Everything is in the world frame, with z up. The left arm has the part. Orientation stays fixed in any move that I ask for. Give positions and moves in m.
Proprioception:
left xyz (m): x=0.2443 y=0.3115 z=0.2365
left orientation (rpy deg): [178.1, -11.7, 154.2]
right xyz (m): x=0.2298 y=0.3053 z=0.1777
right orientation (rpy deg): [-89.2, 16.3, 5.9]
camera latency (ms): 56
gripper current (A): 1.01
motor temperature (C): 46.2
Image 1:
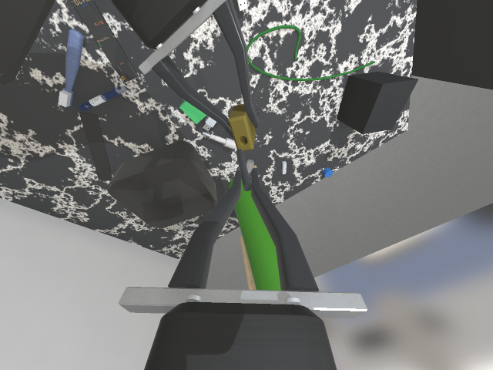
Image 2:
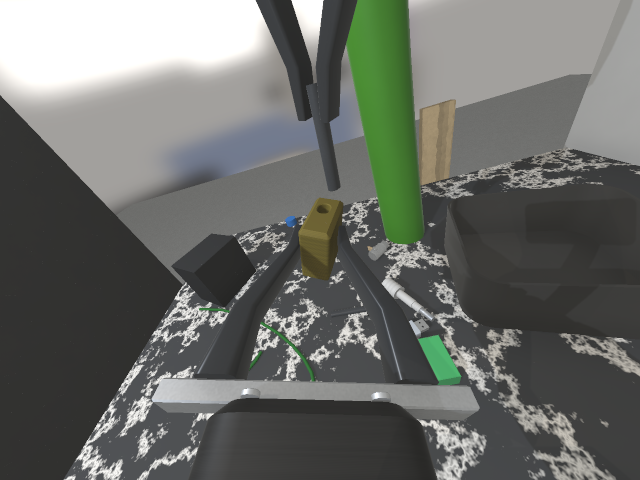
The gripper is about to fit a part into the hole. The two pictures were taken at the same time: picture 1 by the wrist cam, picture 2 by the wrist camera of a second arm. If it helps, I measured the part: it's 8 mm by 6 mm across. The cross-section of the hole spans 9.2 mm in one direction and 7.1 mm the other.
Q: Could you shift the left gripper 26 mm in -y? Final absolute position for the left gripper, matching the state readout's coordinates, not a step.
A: x=0.2443 y=0.2855 z=0.2365
